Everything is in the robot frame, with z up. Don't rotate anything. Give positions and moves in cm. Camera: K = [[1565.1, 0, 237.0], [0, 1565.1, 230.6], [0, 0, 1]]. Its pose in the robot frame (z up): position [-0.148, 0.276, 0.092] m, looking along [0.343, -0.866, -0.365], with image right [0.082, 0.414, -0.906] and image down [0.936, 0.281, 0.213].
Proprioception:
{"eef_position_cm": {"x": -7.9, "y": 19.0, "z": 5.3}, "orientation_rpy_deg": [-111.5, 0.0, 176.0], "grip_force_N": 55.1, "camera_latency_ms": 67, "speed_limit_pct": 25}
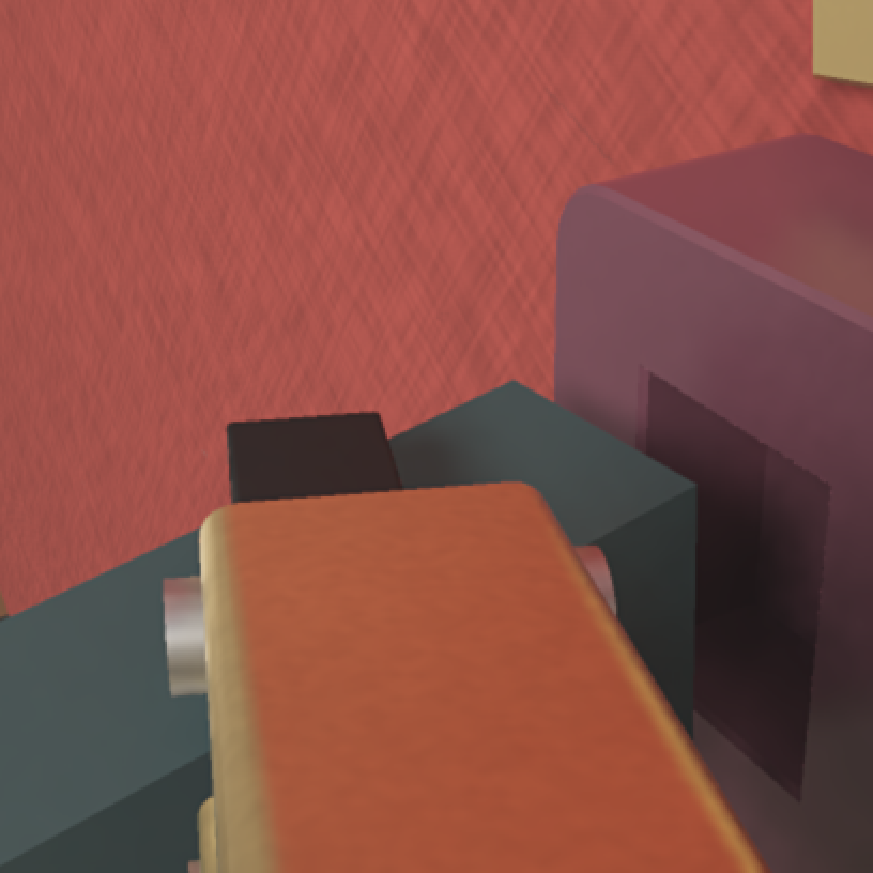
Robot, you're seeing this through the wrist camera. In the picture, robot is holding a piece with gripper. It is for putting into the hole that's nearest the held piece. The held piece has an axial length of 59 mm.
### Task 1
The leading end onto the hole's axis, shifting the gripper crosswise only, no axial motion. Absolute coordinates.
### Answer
{"x": -7.8, "y": 19.4, "z": 5.3}
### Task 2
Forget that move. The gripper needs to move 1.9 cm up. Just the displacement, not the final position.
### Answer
{"x": 0.0, "y": 0.0, "z": 1.9}
